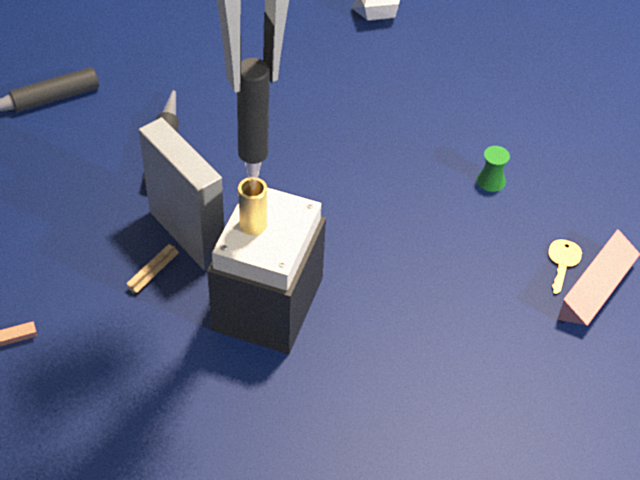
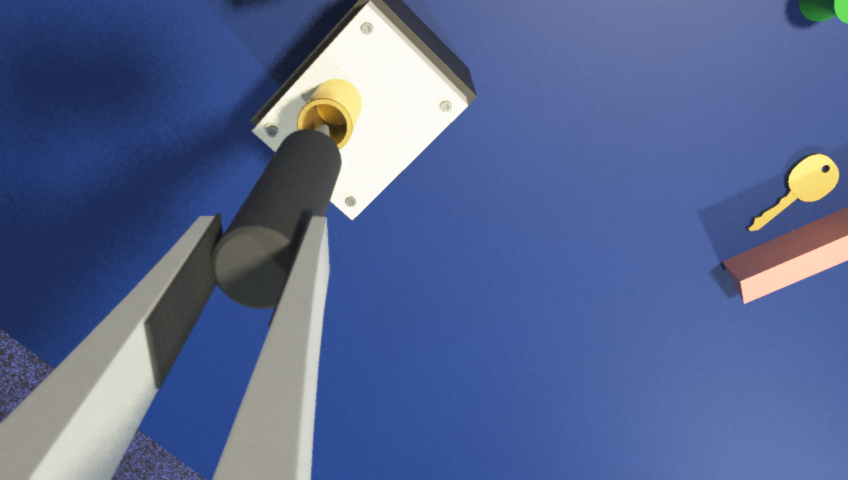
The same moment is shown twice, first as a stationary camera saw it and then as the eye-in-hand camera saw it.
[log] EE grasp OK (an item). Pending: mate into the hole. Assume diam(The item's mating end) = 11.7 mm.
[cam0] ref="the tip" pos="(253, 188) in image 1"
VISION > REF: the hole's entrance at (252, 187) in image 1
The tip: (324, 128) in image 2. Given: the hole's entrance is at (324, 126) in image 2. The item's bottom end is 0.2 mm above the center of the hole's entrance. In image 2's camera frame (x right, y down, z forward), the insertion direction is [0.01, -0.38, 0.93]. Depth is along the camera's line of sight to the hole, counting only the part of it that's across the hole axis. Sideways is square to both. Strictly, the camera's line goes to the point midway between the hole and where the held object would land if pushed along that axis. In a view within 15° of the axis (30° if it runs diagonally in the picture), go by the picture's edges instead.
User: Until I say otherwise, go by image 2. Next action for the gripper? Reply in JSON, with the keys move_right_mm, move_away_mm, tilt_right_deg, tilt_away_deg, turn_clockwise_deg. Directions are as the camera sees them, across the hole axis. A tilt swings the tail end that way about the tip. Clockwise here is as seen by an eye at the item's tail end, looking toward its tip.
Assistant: {"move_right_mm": -0.3, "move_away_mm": -0.5, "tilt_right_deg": -1, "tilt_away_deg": -2, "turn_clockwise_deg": 0}
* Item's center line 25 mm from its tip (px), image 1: (253, 160)
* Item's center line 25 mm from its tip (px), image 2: (313, 152)
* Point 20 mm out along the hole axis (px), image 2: (315, 142)
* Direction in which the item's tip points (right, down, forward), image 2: [0.01, -0.41, 0.91]
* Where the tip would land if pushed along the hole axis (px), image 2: (324, 128)
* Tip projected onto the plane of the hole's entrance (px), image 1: (253, 188)
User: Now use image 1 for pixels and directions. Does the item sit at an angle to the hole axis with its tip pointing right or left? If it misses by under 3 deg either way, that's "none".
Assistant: none
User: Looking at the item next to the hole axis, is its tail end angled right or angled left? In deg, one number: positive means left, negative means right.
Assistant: -1
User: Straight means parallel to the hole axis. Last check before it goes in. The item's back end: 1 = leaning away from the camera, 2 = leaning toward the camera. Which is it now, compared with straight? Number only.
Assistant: 2
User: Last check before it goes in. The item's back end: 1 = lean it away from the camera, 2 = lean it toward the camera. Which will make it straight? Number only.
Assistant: 1
